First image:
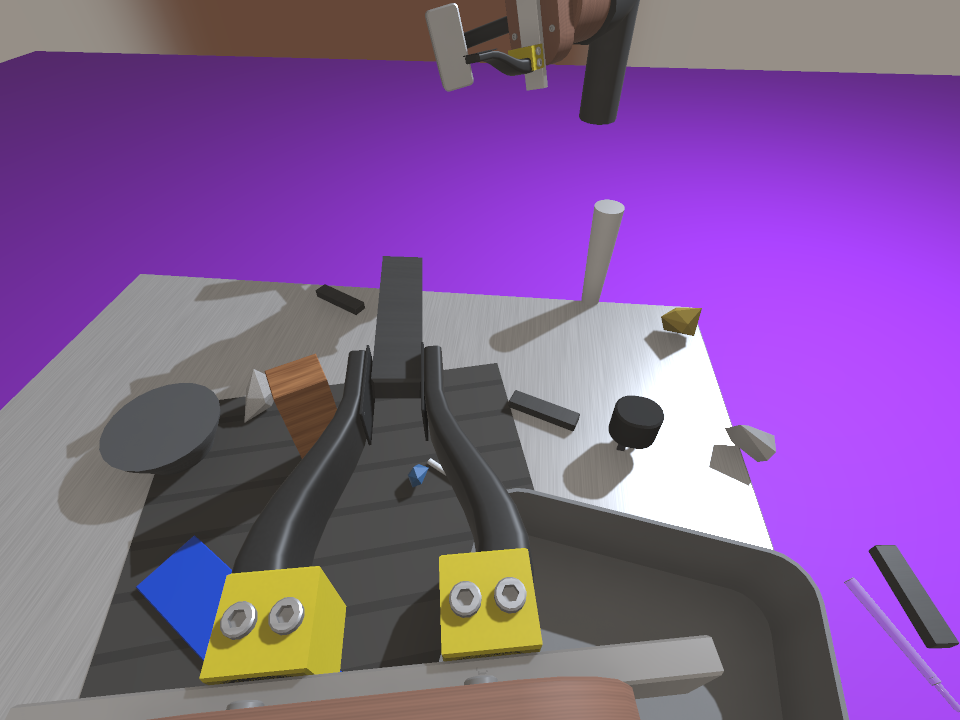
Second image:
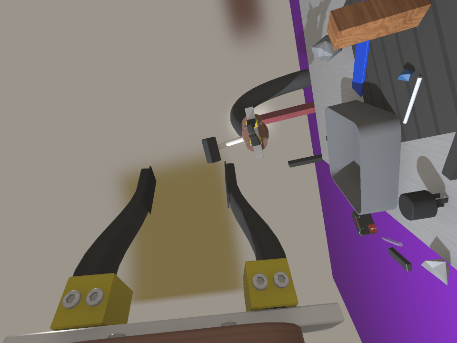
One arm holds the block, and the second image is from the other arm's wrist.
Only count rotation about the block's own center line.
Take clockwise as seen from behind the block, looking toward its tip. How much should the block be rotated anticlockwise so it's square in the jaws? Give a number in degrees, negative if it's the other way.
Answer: 6
